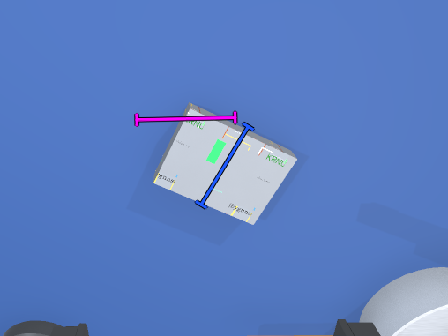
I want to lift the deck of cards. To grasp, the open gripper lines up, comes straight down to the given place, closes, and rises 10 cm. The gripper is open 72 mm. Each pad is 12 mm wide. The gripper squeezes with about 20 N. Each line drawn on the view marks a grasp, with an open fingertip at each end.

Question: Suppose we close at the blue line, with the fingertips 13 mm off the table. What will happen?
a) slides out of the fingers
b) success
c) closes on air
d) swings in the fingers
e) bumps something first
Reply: b
